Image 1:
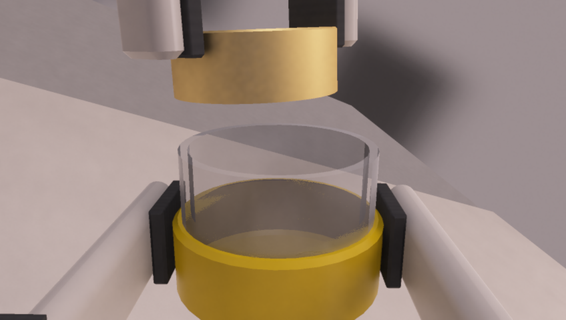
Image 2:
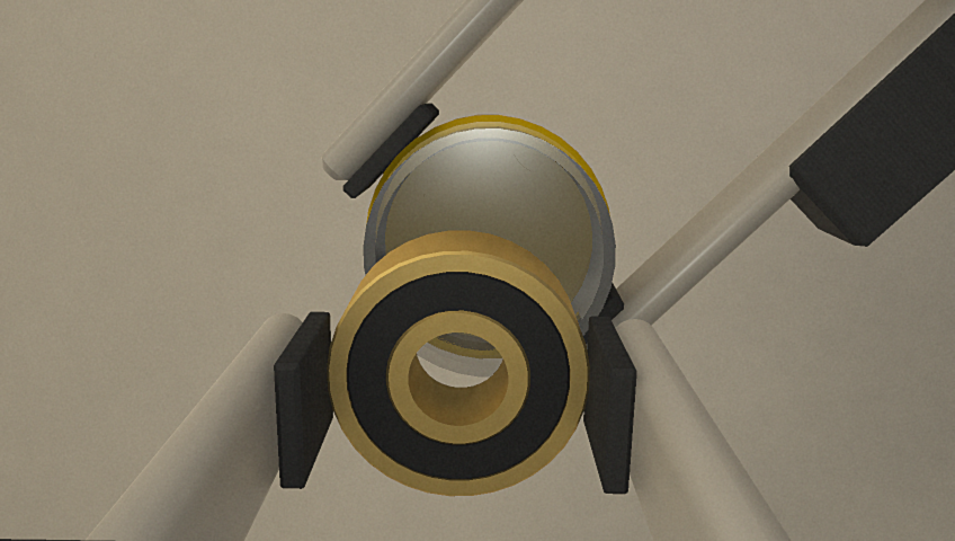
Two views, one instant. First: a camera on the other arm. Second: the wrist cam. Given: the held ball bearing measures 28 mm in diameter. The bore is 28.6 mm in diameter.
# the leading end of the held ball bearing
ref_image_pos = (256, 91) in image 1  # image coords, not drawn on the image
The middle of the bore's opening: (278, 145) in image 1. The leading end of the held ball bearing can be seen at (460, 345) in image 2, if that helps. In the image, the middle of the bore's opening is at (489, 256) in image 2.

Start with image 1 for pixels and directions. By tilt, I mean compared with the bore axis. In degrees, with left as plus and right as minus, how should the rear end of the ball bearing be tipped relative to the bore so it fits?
-2°

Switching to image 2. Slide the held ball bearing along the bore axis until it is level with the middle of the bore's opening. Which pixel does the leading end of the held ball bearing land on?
(462, 329)

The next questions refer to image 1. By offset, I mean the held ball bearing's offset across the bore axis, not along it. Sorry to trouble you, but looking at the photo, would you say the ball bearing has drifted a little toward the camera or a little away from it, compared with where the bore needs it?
away

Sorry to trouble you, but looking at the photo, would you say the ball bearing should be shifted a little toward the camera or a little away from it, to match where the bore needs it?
toward

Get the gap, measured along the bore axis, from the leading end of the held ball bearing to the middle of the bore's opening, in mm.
7.0 mm

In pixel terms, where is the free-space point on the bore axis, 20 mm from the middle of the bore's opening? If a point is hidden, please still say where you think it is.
(279, 14)

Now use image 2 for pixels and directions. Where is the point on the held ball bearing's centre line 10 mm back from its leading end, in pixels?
(458, 378)

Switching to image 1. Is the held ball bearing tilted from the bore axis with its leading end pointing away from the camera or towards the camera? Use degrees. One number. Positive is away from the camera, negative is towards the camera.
-2

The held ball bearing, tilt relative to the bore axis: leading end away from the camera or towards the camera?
towards

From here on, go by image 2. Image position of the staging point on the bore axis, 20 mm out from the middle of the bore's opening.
(490, 293)

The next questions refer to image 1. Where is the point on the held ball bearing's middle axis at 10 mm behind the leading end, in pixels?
(253, 32)

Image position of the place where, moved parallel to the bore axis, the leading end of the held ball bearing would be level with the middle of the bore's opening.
(256, 131)

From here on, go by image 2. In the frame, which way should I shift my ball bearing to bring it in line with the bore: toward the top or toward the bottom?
top

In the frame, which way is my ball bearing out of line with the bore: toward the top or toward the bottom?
bottom
